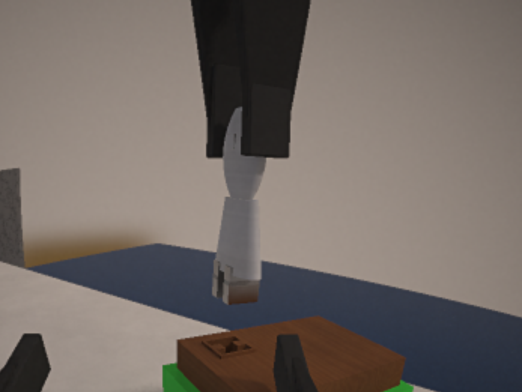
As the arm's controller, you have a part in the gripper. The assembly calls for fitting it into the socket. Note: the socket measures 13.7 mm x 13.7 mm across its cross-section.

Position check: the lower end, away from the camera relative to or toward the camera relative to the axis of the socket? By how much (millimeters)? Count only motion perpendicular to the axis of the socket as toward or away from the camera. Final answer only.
Away, 1.1 mm

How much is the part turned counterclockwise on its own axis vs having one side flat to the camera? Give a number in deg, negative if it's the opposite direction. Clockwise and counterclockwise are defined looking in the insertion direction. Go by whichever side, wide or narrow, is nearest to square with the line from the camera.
30

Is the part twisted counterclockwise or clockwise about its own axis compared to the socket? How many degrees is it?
Clockwise, 2°

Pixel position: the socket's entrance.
(228, 344)

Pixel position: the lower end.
(234, 298)

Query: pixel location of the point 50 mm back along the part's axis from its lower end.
(243, 168)

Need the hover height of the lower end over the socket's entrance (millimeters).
19.0 mm

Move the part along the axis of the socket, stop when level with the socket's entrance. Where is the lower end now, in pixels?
(232, 343)

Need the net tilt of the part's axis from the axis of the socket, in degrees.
1°
